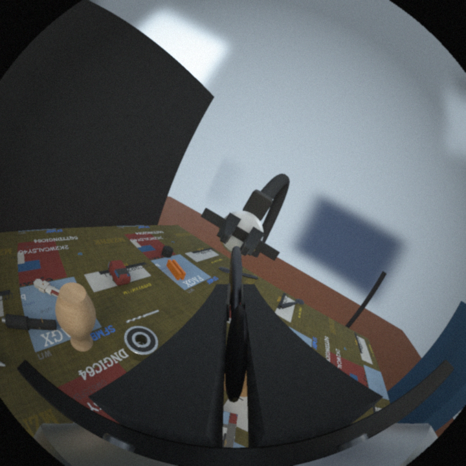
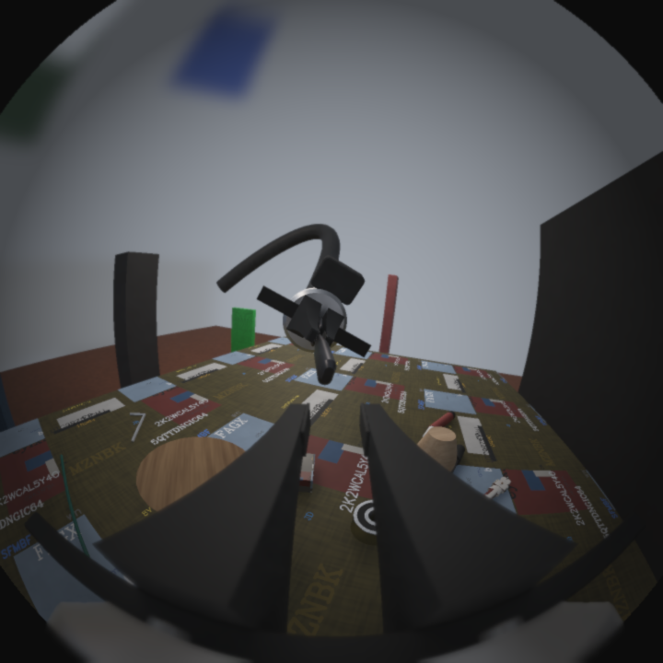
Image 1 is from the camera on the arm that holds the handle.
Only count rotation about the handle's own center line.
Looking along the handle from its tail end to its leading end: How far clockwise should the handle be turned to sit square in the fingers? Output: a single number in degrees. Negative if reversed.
-11
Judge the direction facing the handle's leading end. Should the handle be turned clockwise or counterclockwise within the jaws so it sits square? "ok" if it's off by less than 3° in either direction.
Clockwise
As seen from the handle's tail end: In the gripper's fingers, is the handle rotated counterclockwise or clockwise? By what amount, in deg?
11° clockwise
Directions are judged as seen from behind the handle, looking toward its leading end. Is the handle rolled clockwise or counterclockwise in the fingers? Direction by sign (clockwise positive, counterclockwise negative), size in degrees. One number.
11
